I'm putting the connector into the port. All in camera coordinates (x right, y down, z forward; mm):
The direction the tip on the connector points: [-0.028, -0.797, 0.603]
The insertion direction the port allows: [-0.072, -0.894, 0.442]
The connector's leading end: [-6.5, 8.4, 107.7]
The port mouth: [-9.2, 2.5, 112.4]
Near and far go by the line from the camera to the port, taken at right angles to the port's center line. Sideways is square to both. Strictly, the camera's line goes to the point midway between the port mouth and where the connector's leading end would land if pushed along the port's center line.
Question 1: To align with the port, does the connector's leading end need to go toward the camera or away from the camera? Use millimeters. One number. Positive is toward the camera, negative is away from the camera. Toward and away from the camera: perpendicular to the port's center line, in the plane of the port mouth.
-1.8
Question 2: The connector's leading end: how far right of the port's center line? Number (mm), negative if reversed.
2.1
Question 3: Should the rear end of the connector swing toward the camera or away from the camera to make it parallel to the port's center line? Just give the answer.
Away
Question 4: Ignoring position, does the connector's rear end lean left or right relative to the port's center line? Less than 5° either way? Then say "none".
none
